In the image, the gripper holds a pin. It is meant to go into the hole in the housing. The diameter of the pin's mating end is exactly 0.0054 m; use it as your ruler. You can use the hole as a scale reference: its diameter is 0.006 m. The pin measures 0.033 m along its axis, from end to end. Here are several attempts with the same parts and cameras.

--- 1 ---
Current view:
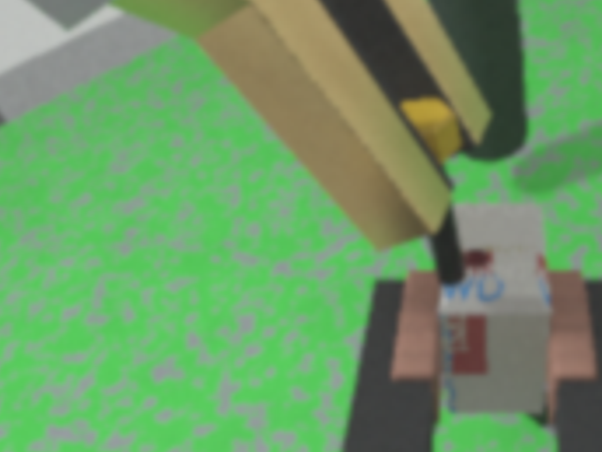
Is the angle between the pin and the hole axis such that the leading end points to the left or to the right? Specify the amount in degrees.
7 degrees right
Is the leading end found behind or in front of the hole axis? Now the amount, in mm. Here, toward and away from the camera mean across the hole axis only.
11 mm in front
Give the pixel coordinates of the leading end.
(452, 278)

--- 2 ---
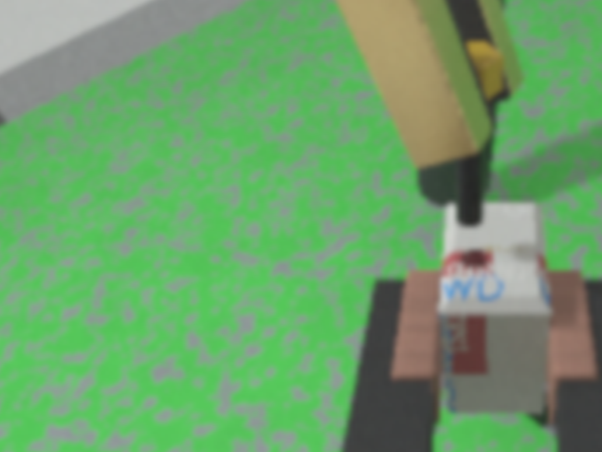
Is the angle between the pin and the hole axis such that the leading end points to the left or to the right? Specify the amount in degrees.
1 degree left
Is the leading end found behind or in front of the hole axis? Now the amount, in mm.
2 mm behind
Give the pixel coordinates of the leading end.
(469, 221)

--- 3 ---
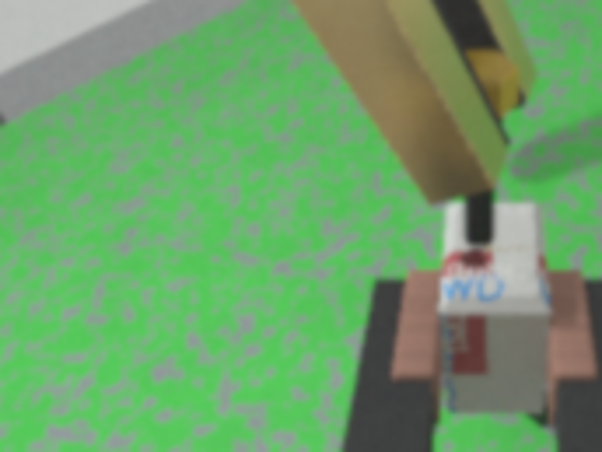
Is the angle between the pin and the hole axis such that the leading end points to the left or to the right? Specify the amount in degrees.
1 degree left
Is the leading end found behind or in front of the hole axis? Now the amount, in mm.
9 mm in front
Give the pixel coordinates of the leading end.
(479, 239)

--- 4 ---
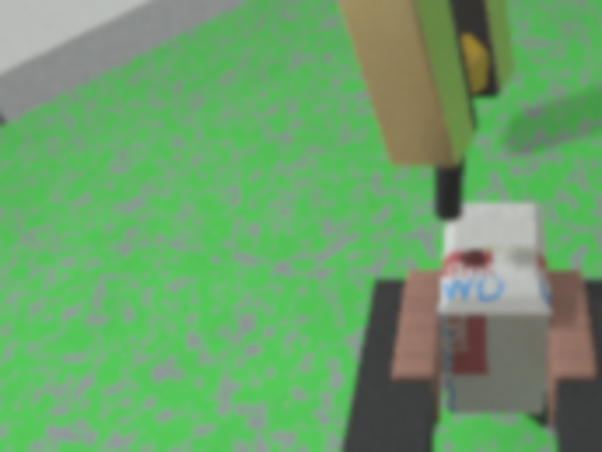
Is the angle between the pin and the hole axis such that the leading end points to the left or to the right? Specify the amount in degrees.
4 degrees left
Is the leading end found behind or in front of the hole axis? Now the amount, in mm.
2 mm behind
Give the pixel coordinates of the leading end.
(448, 214)

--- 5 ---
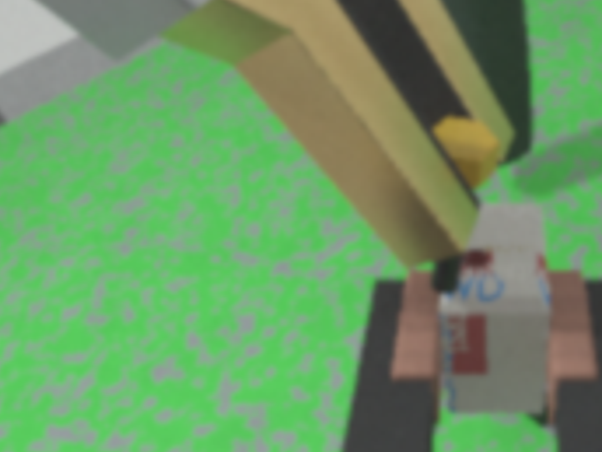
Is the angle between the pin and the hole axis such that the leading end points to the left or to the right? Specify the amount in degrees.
8 degrees left
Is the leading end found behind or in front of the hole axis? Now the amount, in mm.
10 mm in front
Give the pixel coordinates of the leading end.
(444, 285)

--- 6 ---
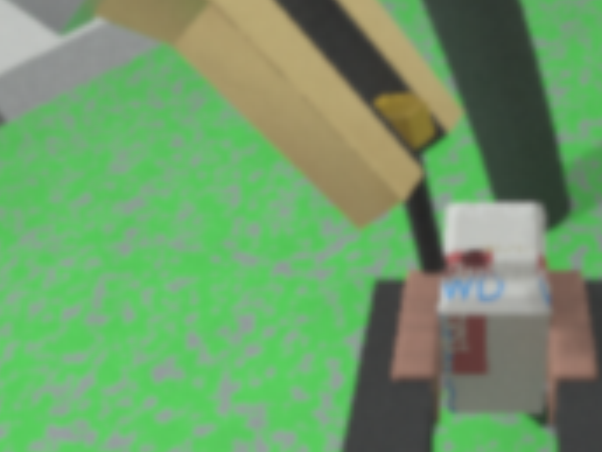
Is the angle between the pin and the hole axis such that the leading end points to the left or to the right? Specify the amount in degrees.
8 degrees right
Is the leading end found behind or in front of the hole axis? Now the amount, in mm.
3 mm in front
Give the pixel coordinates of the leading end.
(434, 268)

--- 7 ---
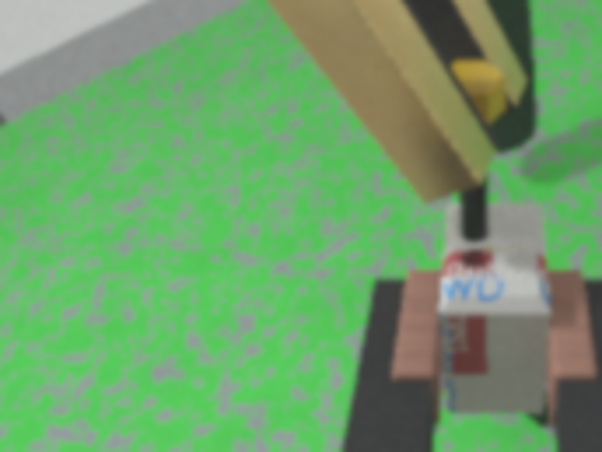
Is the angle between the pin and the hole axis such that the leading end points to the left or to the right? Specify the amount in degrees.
0 degrees
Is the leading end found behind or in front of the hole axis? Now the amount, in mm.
0 mm
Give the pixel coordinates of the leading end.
(474, 234)

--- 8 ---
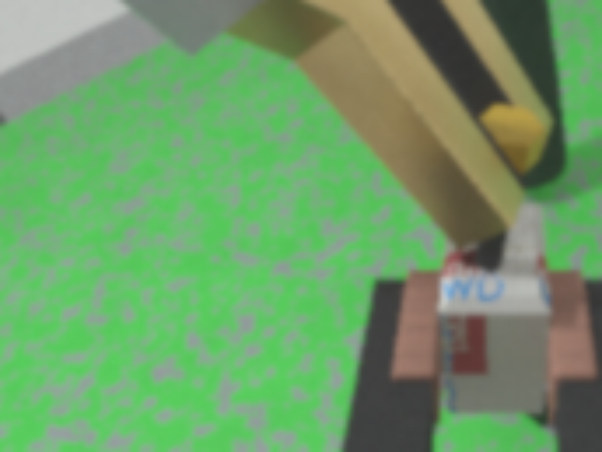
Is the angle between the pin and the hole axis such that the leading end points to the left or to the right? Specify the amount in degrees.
7 degrees left
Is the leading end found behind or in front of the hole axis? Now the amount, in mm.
2 mm in front
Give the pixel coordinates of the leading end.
(488, 263)
